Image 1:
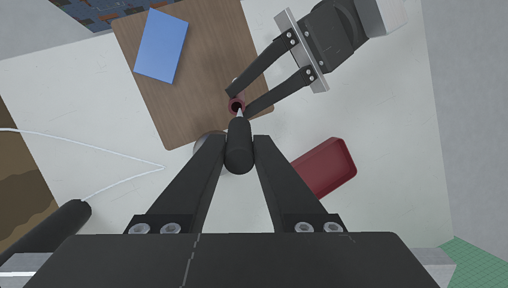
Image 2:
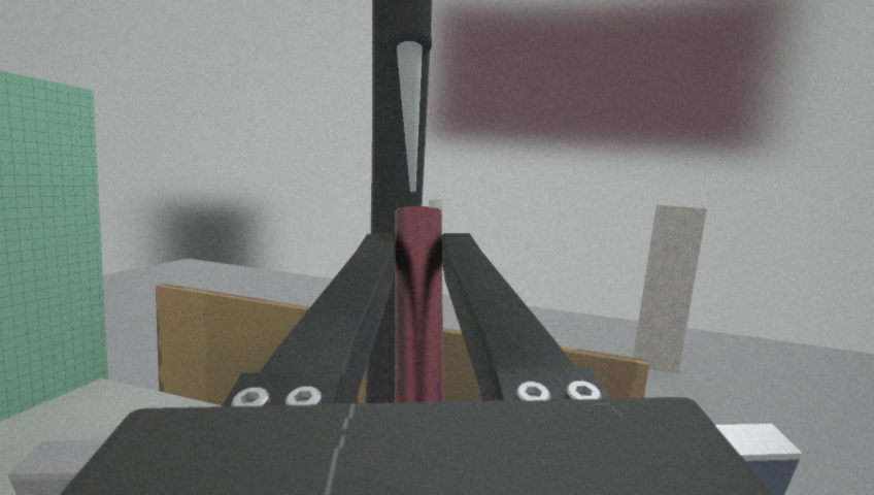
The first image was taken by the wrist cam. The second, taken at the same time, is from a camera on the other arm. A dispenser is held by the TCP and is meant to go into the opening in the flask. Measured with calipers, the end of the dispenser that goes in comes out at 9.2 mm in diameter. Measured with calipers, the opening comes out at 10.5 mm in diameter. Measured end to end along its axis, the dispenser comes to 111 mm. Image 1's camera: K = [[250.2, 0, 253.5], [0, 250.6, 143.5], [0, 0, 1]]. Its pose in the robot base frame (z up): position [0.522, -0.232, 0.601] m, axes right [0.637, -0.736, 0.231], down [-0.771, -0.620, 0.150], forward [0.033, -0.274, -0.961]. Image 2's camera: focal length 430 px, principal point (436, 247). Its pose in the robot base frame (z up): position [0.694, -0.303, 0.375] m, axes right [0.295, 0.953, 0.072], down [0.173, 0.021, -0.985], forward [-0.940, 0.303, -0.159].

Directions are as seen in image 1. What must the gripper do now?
Shift the dispenser 3 mm to the left. Then push it straight in.
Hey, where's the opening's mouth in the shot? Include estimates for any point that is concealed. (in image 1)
(236, 107)
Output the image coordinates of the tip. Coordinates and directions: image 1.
(239, 108)
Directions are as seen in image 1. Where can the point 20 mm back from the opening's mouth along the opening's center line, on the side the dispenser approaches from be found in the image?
(236, 112)
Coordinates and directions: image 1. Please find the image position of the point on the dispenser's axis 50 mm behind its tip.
(239, 125)
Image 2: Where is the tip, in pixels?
(413, 191)
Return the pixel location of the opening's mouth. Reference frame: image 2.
(418, 210)
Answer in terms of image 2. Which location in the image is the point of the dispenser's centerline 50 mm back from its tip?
(409, 56)
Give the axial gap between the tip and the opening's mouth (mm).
6 mm
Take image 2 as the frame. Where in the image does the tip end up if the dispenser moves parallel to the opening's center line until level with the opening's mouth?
(413, 209)
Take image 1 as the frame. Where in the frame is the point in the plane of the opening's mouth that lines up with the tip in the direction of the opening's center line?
(239, 107)
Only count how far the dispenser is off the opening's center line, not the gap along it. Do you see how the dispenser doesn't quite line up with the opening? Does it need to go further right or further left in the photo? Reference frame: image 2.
It needs to go further right.
